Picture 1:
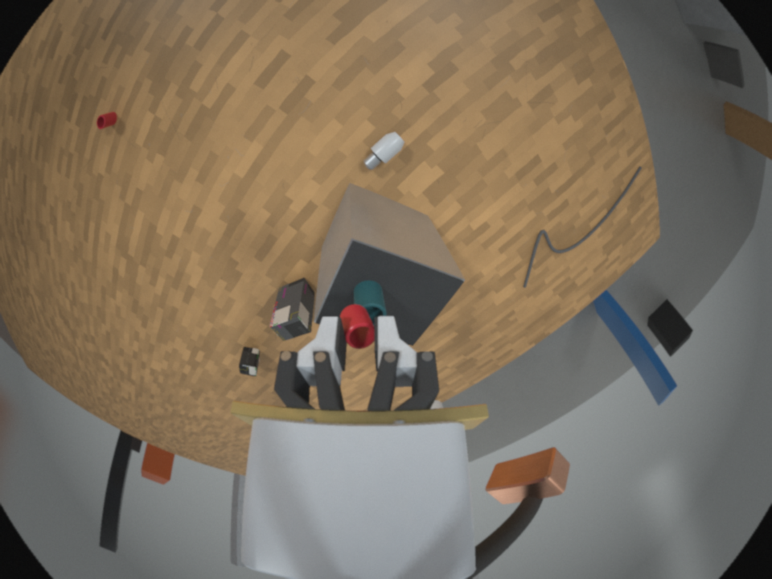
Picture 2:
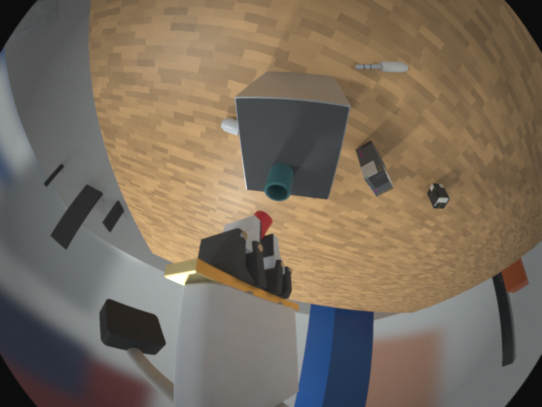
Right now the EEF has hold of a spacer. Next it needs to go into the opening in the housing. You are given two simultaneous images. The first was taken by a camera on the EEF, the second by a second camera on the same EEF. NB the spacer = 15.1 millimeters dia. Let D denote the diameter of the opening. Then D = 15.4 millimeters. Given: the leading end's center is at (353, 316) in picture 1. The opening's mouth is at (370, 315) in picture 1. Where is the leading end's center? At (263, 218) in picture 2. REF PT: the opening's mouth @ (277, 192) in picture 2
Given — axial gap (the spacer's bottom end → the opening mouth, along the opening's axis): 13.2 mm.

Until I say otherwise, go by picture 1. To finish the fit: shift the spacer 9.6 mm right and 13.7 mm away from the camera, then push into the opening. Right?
Not yet. Tilt the spacer's rear end 9° left and 14° away from the camera, pivoting on its leading end. Then make that move, and slide it straight in.
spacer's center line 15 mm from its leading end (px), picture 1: (359, 332)
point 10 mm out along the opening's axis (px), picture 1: (372, 327)
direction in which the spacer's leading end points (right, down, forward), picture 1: [-0.28, -0.41, 0.87]
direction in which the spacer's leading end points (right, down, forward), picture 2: [0.46, -0.64, 0.61]
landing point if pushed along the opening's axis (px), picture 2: (267, 204)
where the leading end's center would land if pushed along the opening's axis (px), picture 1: (353, 300)
